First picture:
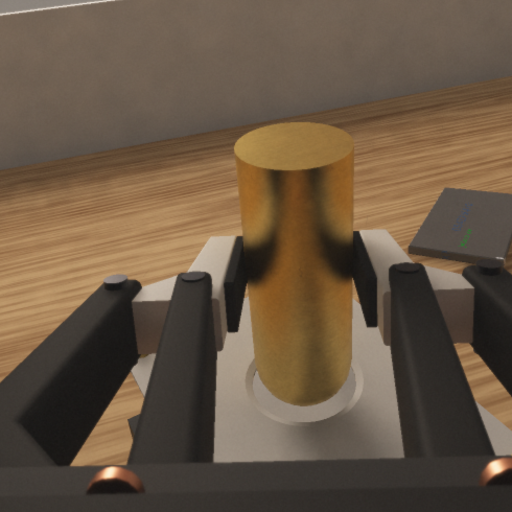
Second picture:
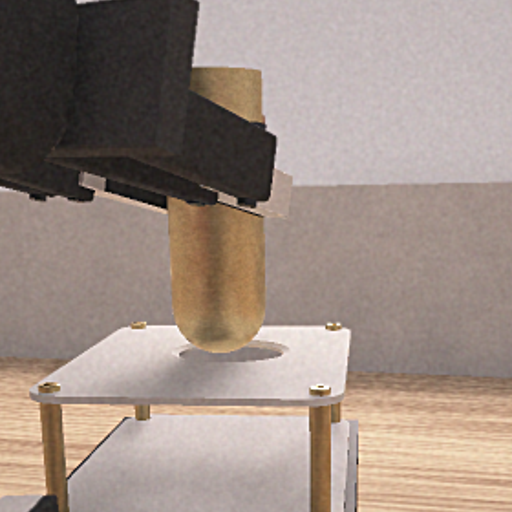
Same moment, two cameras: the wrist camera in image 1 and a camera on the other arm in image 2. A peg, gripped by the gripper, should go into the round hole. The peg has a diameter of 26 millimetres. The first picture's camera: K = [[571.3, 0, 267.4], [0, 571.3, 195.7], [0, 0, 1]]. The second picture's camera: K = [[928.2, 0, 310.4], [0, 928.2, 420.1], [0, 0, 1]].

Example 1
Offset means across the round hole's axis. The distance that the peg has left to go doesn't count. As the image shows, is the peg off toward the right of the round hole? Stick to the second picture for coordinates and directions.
No
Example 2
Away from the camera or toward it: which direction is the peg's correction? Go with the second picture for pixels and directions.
Away from the camera.
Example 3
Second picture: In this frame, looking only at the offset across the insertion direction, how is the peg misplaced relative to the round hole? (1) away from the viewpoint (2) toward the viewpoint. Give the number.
2
